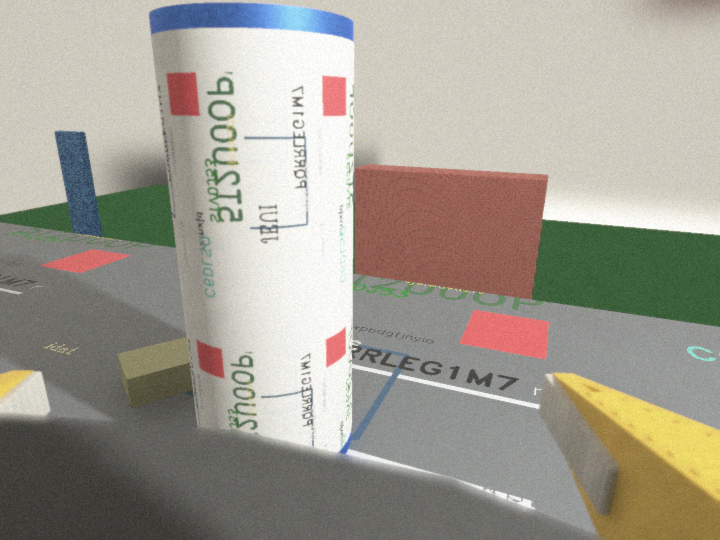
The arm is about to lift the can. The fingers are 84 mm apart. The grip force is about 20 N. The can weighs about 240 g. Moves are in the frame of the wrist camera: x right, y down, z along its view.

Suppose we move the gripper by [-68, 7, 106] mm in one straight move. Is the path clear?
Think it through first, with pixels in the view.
Path of the gripper's tip: [295, 391] to [157, 342]
Height above the table: 67 mm to 25 mm
After 75 mm, a finger hits the can at [331, 365].
Answer: No

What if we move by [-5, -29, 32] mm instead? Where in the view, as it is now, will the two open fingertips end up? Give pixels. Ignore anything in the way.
[116, 233] and [470, 235]
